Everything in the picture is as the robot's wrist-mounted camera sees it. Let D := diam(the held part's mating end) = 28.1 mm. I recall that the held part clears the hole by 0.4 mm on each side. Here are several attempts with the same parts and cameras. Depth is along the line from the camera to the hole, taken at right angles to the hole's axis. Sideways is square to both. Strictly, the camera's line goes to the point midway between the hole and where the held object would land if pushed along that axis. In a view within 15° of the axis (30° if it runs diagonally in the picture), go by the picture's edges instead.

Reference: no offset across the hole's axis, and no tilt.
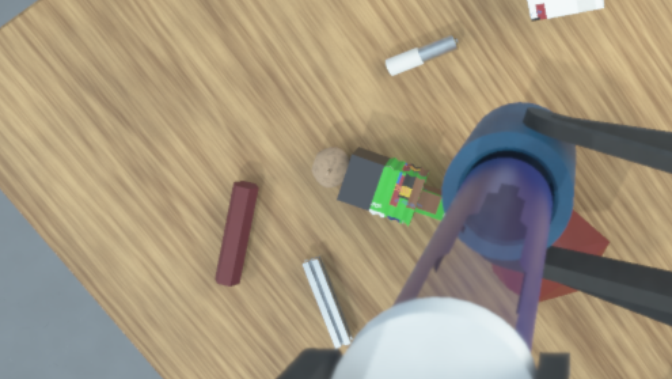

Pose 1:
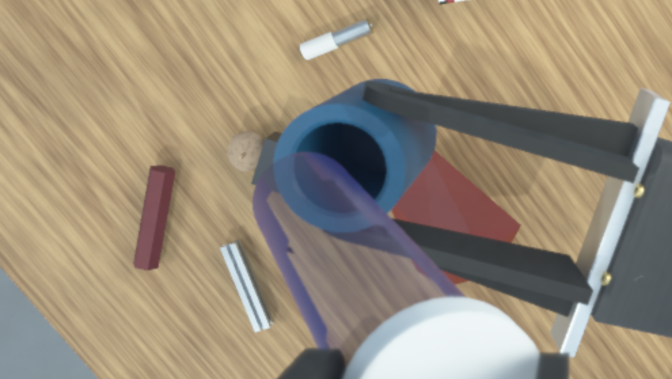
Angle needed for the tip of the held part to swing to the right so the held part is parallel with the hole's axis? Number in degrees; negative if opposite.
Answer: 27

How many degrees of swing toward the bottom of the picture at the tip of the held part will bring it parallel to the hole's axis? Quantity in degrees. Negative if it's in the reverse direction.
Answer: 2

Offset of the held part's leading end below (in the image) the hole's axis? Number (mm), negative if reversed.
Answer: 3.6
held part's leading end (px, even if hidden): [303, 199]
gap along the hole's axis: 23.2 mm

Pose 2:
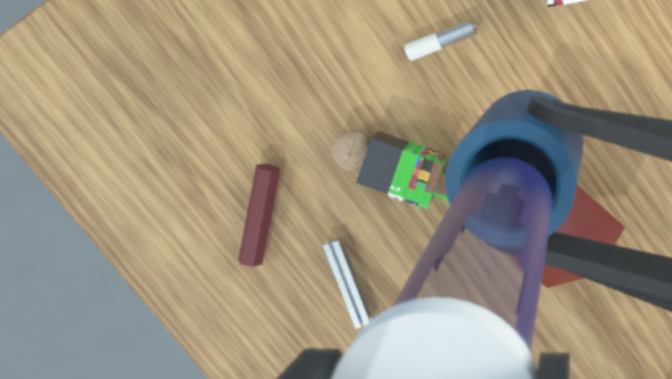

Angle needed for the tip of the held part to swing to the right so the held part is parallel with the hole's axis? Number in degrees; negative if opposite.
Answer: 1

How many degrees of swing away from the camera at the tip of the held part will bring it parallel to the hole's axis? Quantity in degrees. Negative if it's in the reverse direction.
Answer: -2

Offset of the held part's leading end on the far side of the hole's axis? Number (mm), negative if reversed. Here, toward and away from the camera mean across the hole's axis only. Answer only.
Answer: 2.5
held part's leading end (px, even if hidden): [505, 203]
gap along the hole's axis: 11.4 mm
